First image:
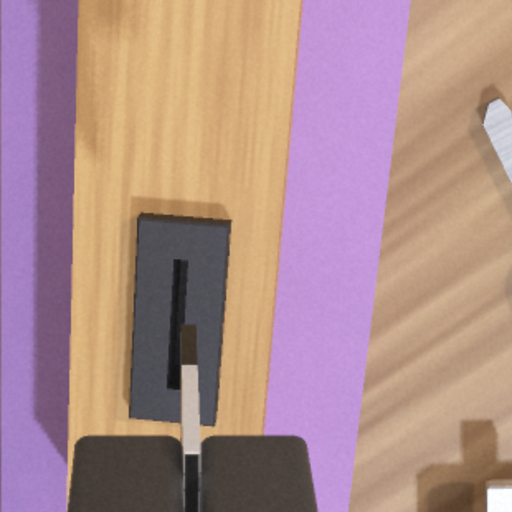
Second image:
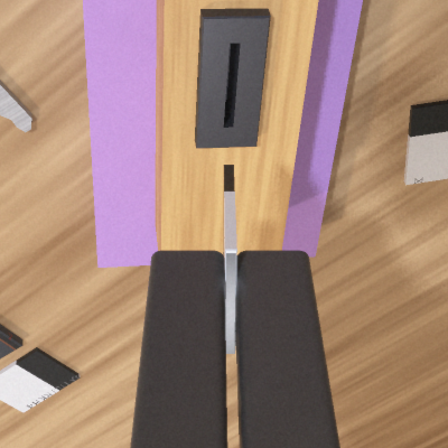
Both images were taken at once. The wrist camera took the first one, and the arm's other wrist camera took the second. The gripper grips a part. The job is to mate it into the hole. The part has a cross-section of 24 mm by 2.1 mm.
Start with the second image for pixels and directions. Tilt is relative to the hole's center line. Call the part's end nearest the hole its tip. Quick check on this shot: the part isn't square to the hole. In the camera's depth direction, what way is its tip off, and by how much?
Away from the camera, 12°
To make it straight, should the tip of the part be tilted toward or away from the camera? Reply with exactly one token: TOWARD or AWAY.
TOWARD
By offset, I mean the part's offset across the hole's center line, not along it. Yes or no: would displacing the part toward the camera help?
Yes
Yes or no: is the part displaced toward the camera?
No
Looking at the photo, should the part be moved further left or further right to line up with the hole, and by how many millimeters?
Further right, 7 mm
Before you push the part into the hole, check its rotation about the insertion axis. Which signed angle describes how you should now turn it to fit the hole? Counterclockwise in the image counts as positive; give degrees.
-2°
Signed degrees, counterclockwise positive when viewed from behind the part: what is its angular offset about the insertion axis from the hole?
+2
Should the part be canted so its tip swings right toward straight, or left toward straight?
Left
